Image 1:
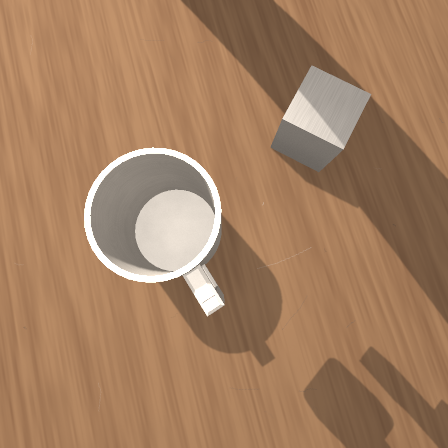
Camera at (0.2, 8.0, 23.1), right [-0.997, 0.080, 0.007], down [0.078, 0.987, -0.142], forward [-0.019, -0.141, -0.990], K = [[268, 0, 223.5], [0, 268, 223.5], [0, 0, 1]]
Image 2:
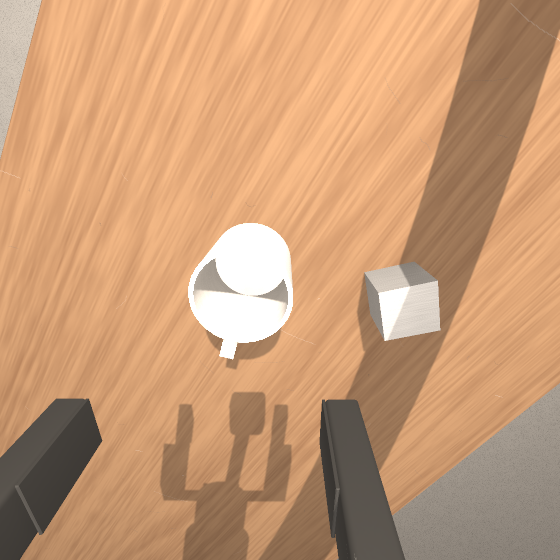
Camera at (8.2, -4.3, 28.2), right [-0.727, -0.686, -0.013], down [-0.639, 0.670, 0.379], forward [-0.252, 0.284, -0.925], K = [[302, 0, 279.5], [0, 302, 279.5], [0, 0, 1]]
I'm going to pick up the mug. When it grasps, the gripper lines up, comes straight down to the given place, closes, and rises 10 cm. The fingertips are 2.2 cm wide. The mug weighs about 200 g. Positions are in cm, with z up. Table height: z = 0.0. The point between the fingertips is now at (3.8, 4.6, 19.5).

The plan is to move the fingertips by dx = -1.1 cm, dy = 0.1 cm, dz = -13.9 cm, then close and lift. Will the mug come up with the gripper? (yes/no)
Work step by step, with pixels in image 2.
Open fingertips: (203, 291) and (309, 291)
Their height above the table: 5.7 cm
Way in: a finger hits the mug at (193, 293).
Answer: no

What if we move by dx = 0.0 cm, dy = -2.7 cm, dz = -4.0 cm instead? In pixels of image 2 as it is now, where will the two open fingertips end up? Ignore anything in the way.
(172, 323) and (351, 323)
